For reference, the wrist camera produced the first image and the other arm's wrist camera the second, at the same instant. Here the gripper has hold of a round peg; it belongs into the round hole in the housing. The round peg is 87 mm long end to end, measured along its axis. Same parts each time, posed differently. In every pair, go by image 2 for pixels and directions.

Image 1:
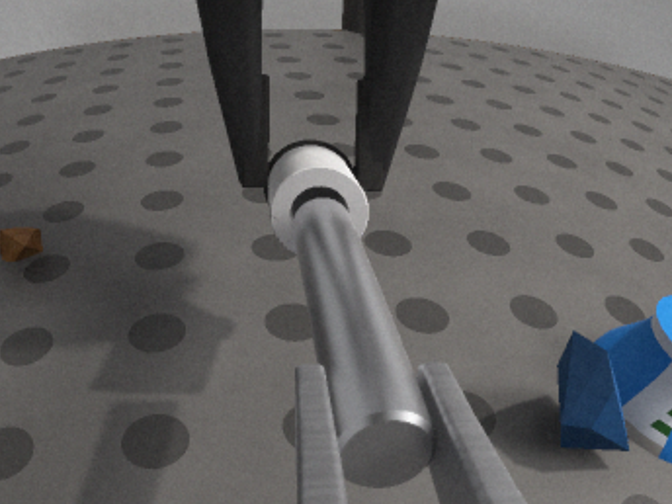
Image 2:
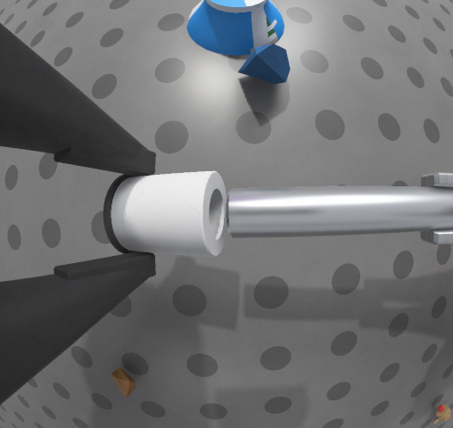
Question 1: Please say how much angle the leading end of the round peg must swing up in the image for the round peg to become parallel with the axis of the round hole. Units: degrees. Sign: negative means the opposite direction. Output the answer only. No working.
+1.3

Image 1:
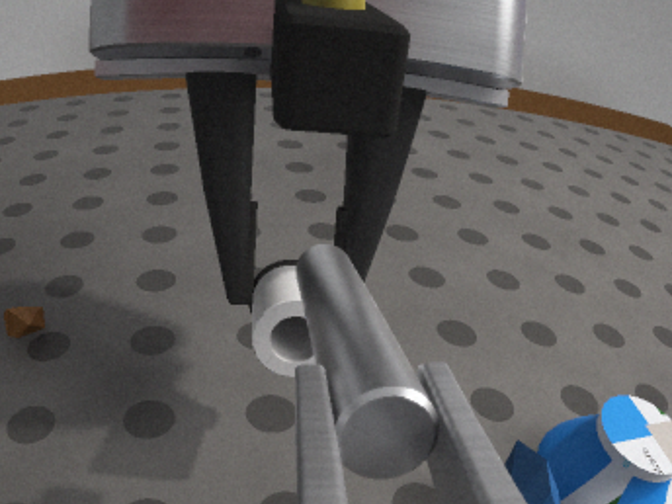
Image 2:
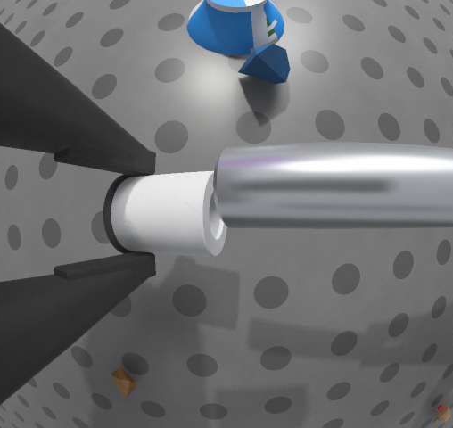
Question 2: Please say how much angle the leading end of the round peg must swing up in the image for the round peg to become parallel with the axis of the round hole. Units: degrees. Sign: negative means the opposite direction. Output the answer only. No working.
+0.2
